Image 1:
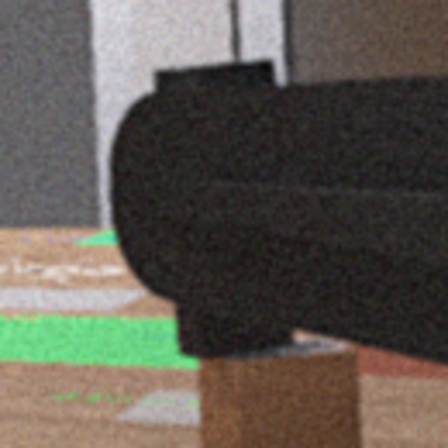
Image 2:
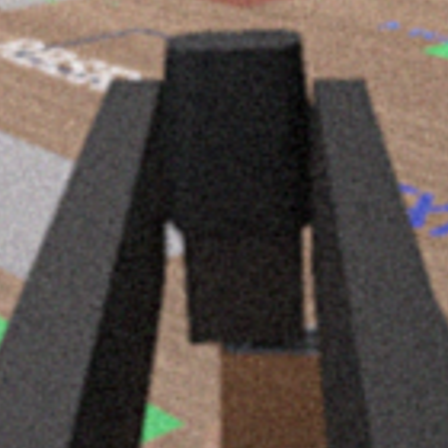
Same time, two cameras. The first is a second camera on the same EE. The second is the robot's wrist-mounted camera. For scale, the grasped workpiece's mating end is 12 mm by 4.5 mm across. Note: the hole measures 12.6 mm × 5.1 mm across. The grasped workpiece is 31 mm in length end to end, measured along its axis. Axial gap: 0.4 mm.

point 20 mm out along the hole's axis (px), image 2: (297, 153)
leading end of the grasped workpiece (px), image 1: (236, 350)
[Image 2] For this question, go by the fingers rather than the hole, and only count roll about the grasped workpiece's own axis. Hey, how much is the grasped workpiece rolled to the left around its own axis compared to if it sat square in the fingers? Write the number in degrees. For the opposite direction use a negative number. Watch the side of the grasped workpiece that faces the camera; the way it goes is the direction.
0
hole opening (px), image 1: (276, 349)
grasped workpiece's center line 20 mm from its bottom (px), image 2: (238, 148)
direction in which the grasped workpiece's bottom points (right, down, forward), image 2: [0.04, 0.95, 0.31]
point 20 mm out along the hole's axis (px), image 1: (269, 166)
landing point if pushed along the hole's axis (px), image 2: (247, 337)
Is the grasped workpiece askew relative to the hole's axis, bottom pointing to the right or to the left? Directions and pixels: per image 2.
right
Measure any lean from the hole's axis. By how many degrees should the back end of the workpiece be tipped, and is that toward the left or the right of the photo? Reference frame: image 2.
2°, toward the right.
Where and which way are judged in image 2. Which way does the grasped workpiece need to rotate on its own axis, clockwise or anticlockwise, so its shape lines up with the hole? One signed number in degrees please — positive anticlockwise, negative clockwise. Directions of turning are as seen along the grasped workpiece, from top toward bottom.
-2
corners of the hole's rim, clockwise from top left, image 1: (212, 351), (312, 340), (341, 347), (239, 359)
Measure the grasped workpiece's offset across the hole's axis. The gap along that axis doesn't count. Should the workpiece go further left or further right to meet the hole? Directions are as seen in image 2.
right
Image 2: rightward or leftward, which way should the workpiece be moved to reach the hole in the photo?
rightward
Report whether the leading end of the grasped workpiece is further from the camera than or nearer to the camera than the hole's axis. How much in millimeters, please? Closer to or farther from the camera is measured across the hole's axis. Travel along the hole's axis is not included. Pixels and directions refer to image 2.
0 mm
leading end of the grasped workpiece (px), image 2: (247, 334)
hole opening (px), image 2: (295, 339)
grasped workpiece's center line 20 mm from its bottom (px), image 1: (221, 166)
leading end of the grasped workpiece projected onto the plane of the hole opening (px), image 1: (236, 354)
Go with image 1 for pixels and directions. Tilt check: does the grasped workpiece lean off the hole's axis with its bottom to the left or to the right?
right
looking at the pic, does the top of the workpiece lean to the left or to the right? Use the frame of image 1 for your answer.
left
